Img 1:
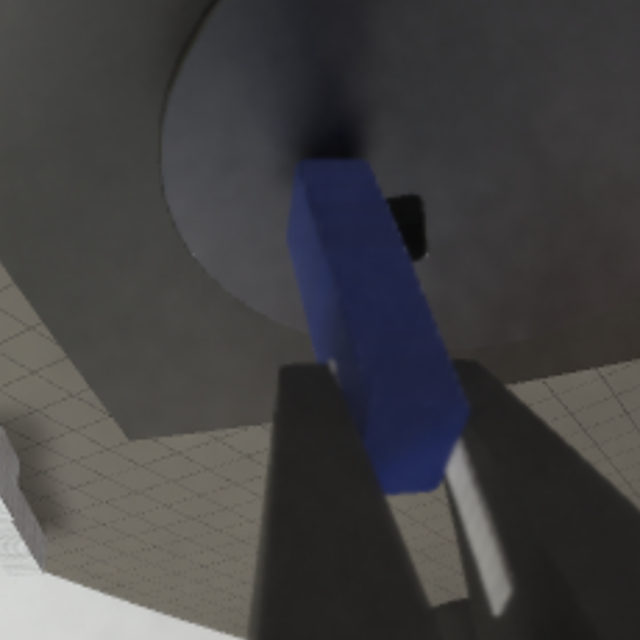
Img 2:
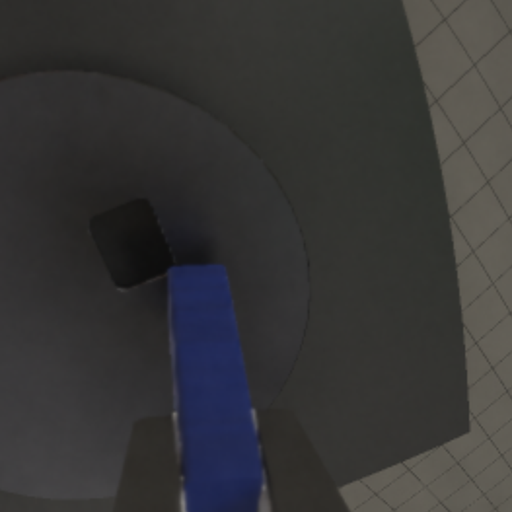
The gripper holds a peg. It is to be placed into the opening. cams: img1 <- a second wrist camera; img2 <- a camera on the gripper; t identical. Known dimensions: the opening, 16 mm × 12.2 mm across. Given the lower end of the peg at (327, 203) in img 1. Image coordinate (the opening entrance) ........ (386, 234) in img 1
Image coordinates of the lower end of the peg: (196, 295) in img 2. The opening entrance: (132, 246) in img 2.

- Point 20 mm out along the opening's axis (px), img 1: (405, 343)
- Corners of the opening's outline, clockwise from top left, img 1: (340, 207), (421, 192), (428, 258), (354, 271)
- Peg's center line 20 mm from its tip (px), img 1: (358, 296)
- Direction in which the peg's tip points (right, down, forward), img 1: [-0.04, -0.60, 0.80]
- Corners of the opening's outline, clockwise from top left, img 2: (84, 221), (147, 196), (178, 269), (118, 292)
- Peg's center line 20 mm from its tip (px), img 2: (206, 375)
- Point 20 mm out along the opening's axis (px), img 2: (140, 297)
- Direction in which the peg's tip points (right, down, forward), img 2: [0.00, -0.66, 0.75]
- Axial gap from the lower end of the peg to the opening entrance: 3.1 mm
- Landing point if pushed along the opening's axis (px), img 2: (193, 288)
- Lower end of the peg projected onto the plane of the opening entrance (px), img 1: (325, 187)
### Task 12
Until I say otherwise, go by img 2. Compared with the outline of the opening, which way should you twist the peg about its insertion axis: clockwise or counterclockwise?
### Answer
Twist it counterclockwise.
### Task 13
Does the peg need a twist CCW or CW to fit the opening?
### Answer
It needs a 19° twist CCW.
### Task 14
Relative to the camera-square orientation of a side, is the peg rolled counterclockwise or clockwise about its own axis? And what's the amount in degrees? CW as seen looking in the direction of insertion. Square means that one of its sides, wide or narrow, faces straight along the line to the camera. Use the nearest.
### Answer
Clockwise, 7 deg
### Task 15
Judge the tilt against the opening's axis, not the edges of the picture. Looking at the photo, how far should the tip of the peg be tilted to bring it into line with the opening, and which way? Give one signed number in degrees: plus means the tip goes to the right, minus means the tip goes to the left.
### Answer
-6°
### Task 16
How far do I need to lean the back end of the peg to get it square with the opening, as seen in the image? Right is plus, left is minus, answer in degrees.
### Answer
6°
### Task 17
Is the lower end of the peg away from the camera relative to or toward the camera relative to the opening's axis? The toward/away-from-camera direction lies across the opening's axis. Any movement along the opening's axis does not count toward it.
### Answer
Away
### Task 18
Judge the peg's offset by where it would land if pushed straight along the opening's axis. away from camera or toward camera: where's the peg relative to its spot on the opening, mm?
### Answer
away from camera, 11.7 mm
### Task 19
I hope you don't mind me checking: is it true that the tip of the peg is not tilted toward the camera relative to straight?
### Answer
No
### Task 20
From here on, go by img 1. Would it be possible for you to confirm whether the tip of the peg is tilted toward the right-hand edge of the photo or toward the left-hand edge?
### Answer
It is tilted toward the left-hand edge.
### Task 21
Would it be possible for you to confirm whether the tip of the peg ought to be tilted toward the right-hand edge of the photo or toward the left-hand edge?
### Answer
It ought to be tilted toward the right-hand edge.
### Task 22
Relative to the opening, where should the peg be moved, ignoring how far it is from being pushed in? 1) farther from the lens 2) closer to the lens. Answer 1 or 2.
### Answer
1
